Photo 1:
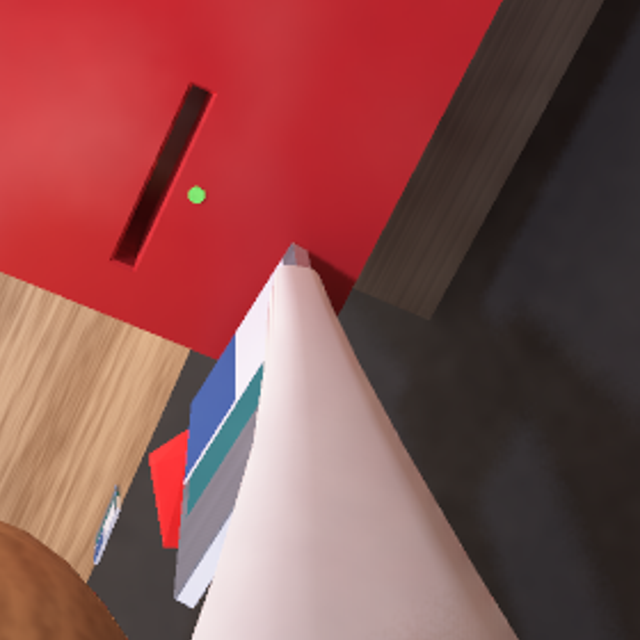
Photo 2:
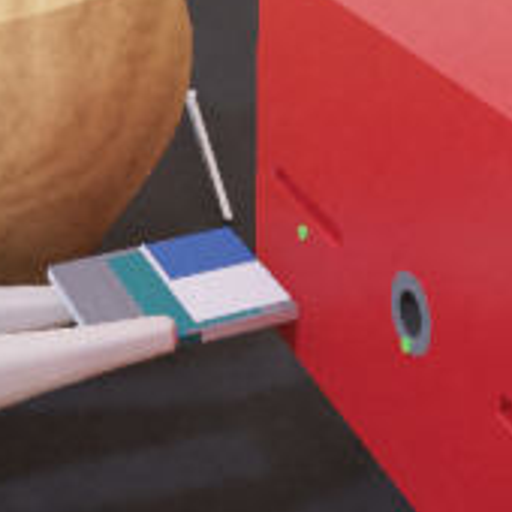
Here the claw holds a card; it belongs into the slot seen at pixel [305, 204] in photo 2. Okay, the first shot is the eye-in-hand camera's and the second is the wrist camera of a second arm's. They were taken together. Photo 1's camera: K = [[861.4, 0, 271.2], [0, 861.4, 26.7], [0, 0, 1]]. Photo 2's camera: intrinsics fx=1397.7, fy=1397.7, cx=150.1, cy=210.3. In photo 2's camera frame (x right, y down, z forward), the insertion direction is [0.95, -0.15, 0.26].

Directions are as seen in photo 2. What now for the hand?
Tilt the card's back end 3° toward the top of the picture and 6° to the far side, pivoting on its leading end. Turn it 7° counterclockwise, as seen from its back end. Move the card 8.9 mm toward the top of the picture and 19.5 mm to the near side. Then slide it straight in.
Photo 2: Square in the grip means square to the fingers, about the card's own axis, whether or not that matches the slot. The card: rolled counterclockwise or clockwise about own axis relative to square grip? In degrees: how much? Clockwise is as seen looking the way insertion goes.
21° clockwise
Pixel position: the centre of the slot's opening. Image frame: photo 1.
(161, 179)
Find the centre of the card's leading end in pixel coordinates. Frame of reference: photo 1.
(248, 326)
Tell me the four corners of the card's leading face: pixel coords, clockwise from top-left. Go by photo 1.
(292, 241), (306, 250), (205, 410), (191, 402)
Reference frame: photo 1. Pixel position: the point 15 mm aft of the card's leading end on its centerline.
(251, 390)
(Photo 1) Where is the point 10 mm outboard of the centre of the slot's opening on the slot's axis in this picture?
(150, 214)
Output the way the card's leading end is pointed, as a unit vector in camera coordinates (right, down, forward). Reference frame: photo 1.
[-0.04, -0.11, 0.99]
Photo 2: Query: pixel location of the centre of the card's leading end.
(262, 270)
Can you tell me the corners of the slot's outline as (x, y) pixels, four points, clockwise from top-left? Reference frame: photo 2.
(273, 164), (340, 232), (339, 249), (273, 179)
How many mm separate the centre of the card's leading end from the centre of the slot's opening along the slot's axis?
1.5 mm
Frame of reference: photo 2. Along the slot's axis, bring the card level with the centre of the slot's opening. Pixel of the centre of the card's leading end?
(271, 269)
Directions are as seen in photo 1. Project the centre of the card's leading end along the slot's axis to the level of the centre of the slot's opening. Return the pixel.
(249, 320)
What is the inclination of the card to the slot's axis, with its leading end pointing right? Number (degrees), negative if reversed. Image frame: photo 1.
-2
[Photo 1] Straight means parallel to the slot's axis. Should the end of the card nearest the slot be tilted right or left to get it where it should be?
right
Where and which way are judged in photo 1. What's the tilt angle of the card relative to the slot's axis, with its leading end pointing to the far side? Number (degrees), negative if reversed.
+6
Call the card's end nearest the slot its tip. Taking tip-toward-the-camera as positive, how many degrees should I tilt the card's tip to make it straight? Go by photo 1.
6 degrees
